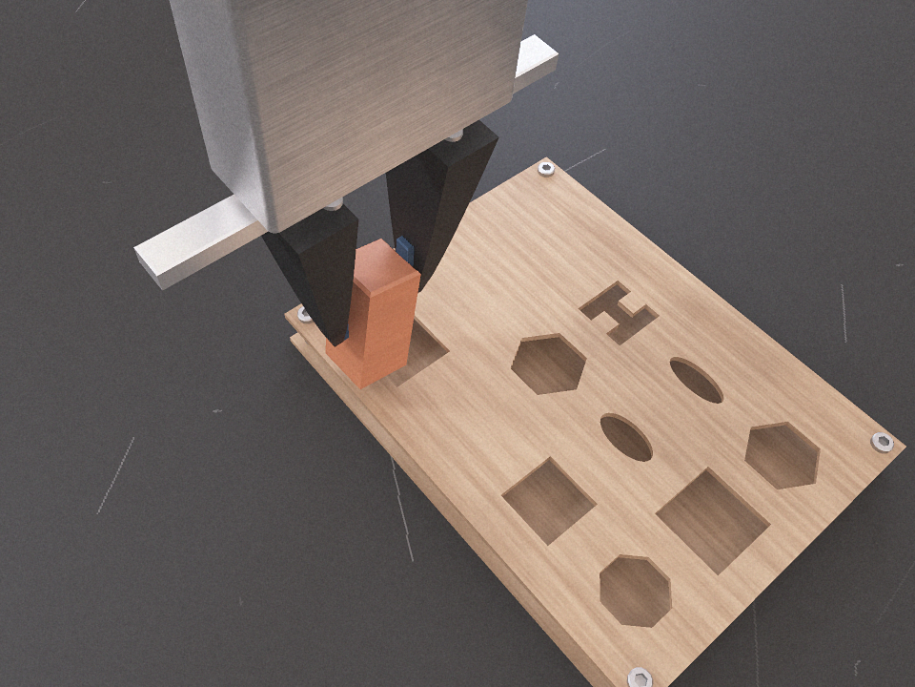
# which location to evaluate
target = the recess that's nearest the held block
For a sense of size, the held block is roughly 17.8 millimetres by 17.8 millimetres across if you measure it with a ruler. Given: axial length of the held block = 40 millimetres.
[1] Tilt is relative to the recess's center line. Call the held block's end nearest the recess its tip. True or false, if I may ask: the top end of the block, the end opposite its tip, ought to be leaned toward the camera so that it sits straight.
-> True

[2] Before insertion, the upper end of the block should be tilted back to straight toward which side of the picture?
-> Left

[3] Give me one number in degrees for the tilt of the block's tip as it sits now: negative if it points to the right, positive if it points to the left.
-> +7.7°

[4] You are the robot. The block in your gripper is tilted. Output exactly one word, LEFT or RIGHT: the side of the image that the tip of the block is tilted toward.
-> LEFT

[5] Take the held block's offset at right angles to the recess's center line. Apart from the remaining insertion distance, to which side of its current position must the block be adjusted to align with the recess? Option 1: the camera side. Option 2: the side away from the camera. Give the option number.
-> 2

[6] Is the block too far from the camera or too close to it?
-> Too close to the camera, by 8.1 mm.

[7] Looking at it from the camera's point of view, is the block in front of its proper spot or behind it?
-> front

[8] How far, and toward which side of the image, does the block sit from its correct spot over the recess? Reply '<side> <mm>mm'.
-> left 12.0mm

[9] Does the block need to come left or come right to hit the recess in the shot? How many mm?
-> Right, 12.0 mm

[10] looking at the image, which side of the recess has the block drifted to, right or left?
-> left
